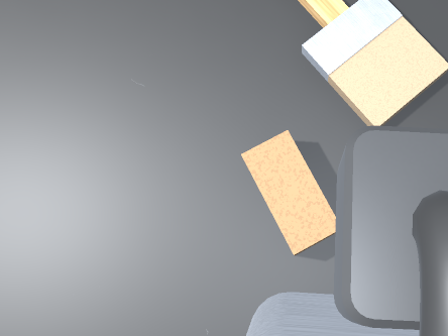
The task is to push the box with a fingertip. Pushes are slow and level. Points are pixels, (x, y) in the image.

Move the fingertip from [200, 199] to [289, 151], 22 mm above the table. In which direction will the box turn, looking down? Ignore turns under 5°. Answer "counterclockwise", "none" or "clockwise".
clockwise
